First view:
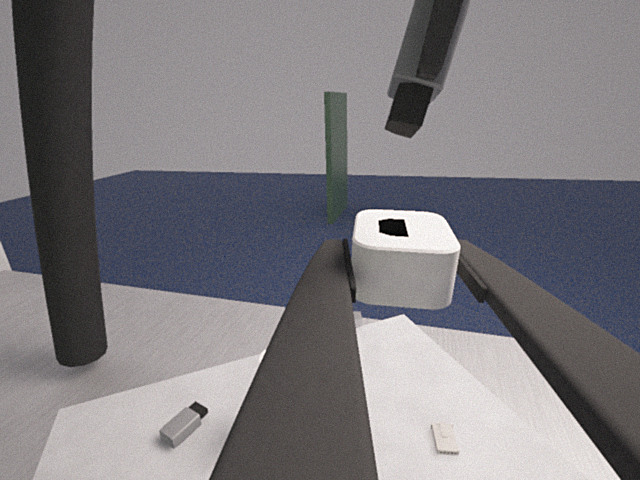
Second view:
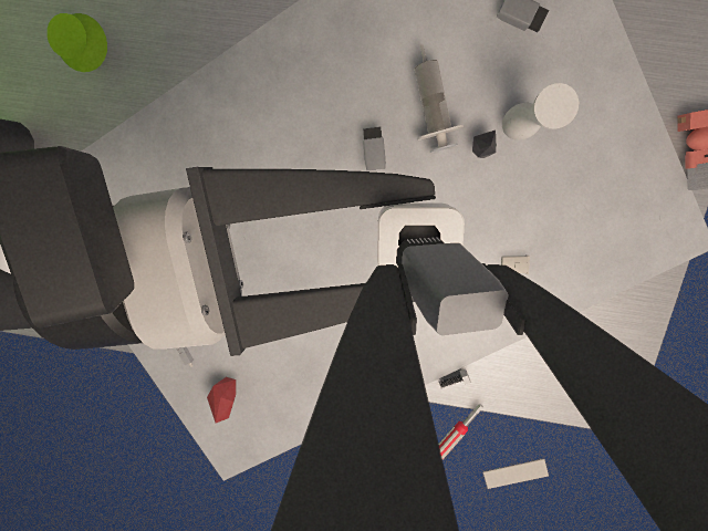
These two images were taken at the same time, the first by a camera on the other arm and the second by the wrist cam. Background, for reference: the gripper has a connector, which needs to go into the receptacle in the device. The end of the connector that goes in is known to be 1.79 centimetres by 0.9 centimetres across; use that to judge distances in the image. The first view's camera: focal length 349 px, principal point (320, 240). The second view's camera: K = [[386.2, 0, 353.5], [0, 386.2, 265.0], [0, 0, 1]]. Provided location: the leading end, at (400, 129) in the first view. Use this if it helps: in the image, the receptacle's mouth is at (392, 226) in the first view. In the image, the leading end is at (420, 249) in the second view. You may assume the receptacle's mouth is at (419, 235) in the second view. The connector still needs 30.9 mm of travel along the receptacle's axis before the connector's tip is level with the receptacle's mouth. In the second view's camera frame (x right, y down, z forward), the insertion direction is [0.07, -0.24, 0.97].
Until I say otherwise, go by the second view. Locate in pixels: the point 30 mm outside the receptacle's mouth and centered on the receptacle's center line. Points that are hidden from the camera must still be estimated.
(427, 249)

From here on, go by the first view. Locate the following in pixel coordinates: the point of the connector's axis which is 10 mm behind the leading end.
(411, 94)

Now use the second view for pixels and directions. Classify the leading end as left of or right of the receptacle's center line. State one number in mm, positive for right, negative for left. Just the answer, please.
-2.5

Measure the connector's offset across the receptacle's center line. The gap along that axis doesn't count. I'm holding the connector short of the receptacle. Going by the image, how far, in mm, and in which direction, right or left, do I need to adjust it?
2.5 mm, right

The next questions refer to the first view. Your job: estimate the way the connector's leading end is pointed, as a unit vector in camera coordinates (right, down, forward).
[-0.28, 0.95, 0.14]

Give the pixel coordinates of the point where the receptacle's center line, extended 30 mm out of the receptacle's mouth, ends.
(400, 131)

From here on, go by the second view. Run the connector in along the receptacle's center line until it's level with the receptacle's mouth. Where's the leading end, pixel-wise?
(413, 235)

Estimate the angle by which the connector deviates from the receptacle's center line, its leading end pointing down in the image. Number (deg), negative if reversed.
-13.6

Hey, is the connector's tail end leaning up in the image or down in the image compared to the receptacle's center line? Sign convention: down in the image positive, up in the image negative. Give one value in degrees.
13.6

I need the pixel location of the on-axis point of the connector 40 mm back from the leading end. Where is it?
(471, 312)

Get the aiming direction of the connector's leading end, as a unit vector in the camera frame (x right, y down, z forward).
[-0.20, -0.46, 0.87]

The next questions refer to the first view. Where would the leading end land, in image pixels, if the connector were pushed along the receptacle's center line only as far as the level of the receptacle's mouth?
(392, 229)

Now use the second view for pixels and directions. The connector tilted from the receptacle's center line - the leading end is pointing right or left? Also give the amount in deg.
left, 15.4 deg

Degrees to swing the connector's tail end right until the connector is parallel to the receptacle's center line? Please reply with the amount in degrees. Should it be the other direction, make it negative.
-15.4

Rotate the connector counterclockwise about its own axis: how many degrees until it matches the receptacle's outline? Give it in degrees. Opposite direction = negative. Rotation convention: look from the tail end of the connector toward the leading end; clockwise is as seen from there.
-0.4

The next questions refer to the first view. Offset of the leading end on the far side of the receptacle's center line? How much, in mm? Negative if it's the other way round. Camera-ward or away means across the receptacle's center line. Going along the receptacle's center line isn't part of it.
-2.5

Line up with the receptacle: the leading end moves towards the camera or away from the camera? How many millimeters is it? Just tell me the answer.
away, 2.5 mm
